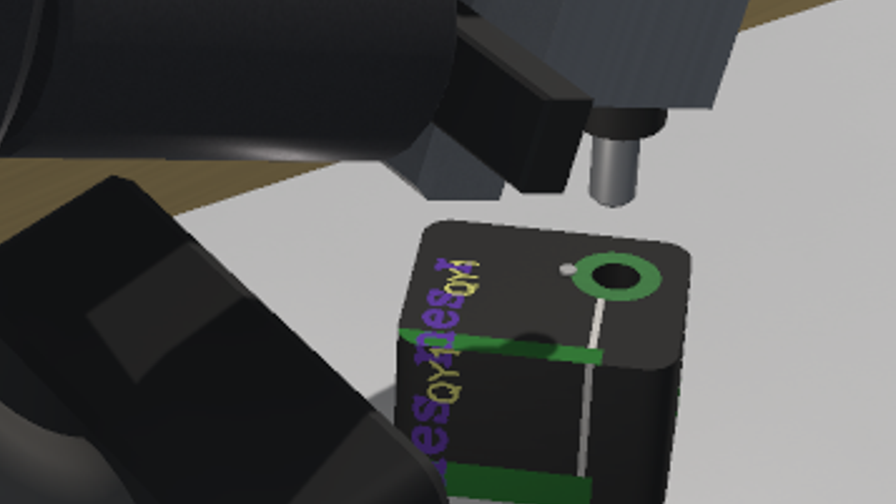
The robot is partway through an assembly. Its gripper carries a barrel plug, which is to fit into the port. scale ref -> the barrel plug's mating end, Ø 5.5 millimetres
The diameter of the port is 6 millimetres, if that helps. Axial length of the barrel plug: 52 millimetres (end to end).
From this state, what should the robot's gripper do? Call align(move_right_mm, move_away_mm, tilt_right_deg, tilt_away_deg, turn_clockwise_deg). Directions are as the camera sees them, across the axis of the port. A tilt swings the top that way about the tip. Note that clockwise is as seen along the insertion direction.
align(1.2, 6.6, 0, 0, 0)
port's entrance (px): (616, 276)
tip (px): (611, 199)
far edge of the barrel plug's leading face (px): (612, 190)
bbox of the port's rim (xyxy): [591, 263, 640, 290]
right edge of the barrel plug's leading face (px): (628, 200)
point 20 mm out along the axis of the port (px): (627, 131)
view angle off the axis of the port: 58°
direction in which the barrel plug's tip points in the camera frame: [-0.05, 0.83, 0.56]
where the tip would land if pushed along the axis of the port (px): (603, 305)
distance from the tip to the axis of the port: 6.7 mm
